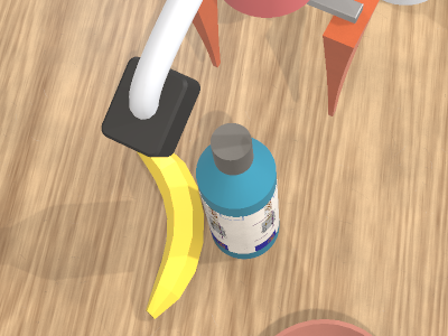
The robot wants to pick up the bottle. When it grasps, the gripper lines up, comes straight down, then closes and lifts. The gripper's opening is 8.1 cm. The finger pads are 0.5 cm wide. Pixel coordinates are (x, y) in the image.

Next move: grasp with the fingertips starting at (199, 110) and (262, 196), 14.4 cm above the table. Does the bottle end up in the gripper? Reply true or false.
true
